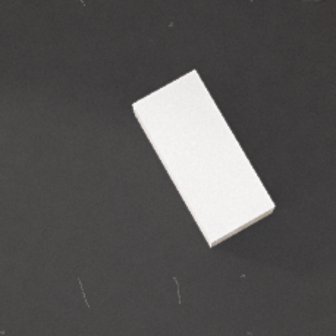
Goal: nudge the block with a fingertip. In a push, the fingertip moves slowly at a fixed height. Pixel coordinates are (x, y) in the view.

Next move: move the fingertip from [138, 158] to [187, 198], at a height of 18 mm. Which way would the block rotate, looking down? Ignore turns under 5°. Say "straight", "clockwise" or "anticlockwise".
anticlockwise
